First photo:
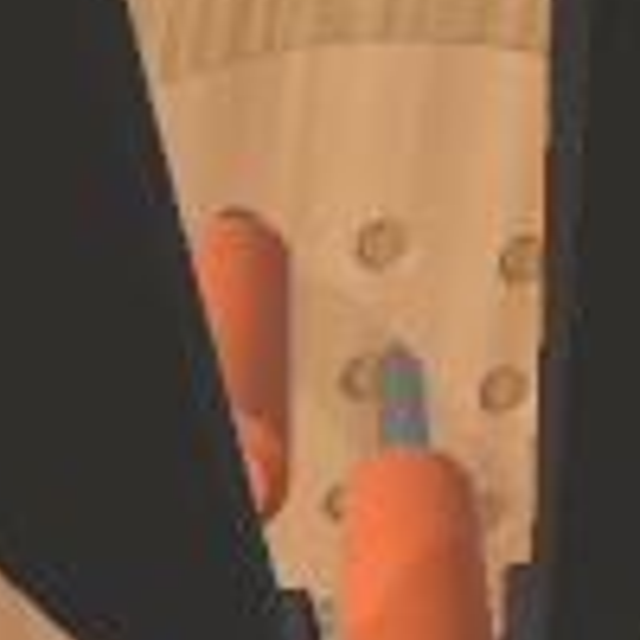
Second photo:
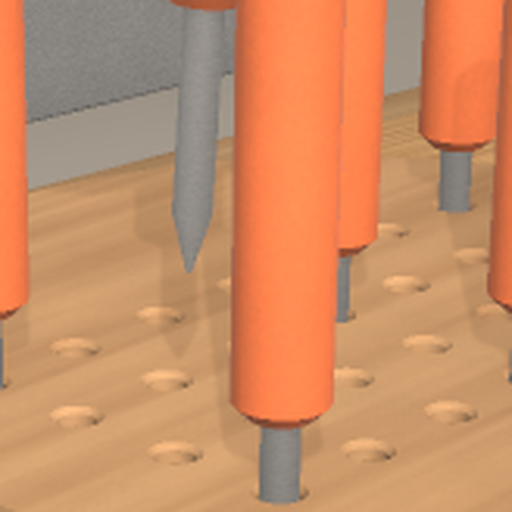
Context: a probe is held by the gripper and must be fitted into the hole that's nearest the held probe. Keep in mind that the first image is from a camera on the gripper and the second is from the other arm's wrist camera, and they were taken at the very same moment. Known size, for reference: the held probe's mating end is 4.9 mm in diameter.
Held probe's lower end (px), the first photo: (397, 343)
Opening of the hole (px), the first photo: (385, 249)
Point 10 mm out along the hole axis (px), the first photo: (389, 277)
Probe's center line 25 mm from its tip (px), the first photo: (404, 453)
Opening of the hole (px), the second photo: (175, 453)
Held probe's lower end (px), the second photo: (188, 271)
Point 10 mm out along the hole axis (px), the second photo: (175, 378)
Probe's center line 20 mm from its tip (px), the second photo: (198, 109)
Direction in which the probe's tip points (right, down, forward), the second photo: [-0.06, 0.92, 0.40]
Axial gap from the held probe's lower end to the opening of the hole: 0.023 m
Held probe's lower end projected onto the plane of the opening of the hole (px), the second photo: (187, 444)
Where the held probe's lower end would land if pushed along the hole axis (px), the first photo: (387, 273)
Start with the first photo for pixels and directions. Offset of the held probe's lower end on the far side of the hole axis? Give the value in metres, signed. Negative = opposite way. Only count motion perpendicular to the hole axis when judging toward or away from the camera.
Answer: 0.003
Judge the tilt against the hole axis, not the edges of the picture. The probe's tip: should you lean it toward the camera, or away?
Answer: away
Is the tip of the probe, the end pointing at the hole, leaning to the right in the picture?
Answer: Yes
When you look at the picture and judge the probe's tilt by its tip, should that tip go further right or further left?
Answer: The tip should go further left.
